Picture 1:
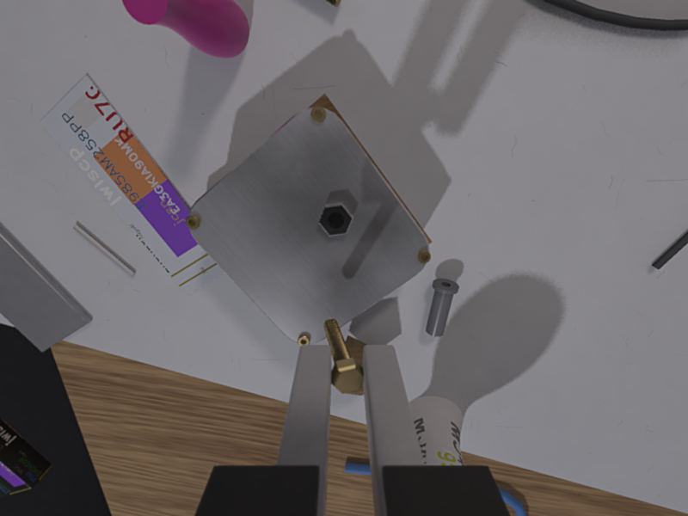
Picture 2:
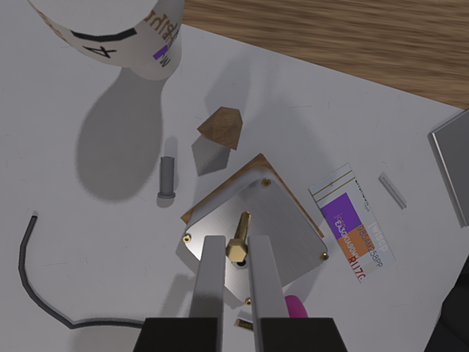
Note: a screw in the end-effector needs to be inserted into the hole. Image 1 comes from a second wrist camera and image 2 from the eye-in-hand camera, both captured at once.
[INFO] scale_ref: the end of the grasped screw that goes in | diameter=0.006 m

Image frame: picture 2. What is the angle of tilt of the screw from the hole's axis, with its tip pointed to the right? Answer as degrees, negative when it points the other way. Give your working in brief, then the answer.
Tip at [246, 215]
30 mm back along its center line: [237, 246]
If it were straight, that would be at [249, 246]
The difference has a component of 12.0 px to the left
At about 2.18 px/mm, that's 12.0 / 2.18 = 5.5 mm
Its rear end leans asin(5.5 / 30) = 11° that way, so its tip points to the right
Answer: 11

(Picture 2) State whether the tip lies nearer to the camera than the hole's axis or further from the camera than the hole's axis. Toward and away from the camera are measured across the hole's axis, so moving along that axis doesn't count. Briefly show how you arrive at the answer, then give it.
Picture 2: tip at [246, 215], hole at [241, 262]
Picture 1: tip at [330, 324], hole at [335, 220]
Let g be the gap along the axis, d the offset away from picture 2's camera, and s the offset to the right in picture 2
s ≈ 5.3 mm
In picture 2 it looks -25.2 mm out along the axis: 0.62 g + 0.79 d - 0.02 s = -25.2
In picture 1 it looks 40.9 mm out along the axis: 0.21 g - 0.97 d + 0.15 s = 40.9
Solving: g = 9.6 mm, d = -39.3 mm
Answer: nearer

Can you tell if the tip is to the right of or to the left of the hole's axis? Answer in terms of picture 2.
right
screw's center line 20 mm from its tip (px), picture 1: [339, 352]
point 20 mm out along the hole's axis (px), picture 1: [334, 233]
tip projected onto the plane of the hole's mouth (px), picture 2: [245, 208]
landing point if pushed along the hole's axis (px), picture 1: [331, 313]

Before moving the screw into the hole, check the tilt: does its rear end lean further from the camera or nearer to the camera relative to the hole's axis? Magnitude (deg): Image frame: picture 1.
nearer, 1°

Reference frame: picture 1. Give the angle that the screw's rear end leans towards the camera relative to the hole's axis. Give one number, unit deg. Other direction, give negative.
1
